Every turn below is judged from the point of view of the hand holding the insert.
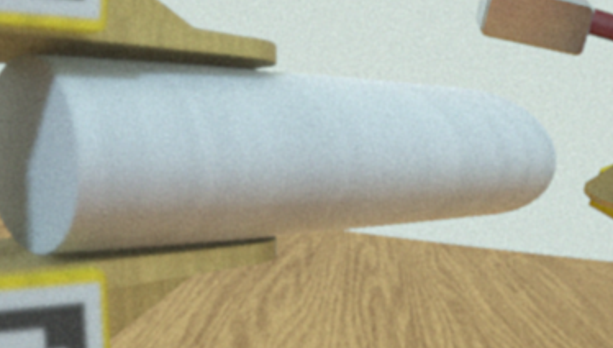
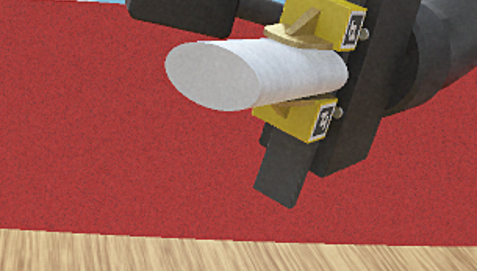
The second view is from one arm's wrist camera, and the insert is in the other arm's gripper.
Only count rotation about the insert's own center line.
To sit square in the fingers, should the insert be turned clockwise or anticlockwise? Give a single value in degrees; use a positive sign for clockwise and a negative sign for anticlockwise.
-7
